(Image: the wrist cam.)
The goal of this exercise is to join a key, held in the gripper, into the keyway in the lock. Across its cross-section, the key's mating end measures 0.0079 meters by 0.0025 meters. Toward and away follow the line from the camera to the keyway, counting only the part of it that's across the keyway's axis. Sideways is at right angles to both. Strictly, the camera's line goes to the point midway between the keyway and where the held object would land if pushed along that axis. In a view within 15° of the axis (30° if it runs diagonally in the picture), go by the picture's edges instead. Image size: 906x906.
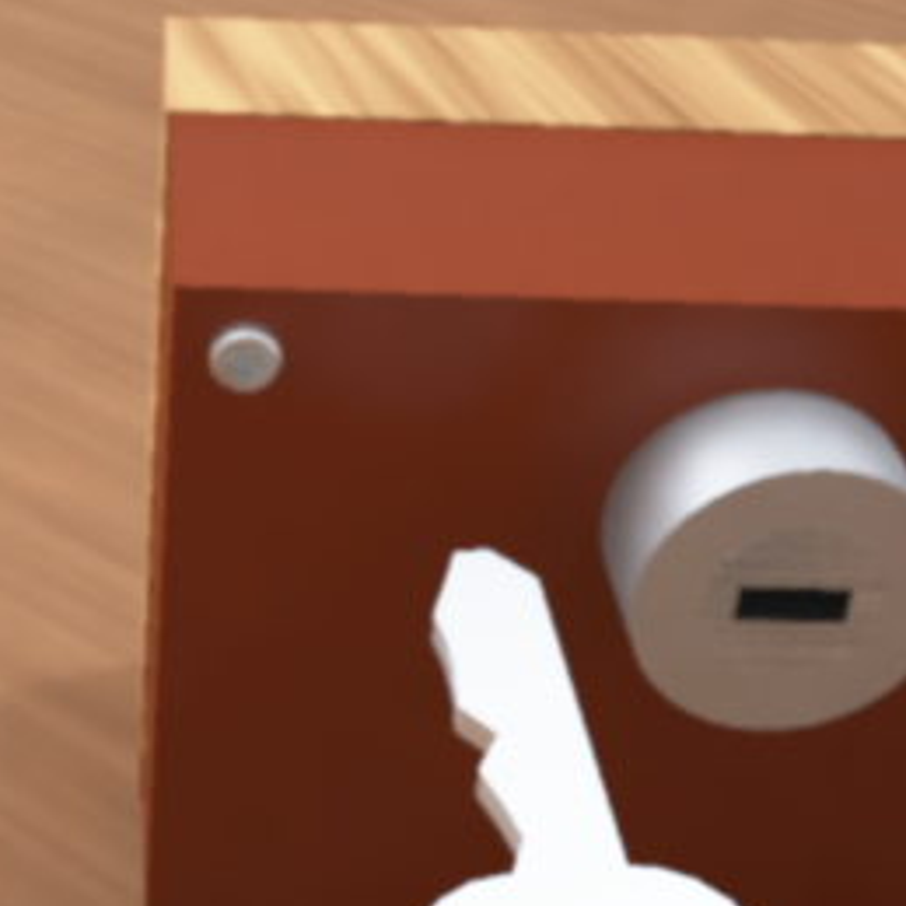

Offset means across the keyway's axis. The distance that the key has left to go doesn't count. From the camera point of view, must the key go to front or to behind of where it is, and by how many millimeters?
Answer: To behind, 14.8 mm
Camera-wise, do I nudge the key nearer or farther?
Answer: farther
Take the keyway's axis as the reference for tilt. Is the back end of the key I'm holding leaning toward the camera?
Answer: No.
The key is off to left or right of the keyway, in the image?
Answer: Left
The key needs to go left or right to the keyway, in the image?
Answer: Right
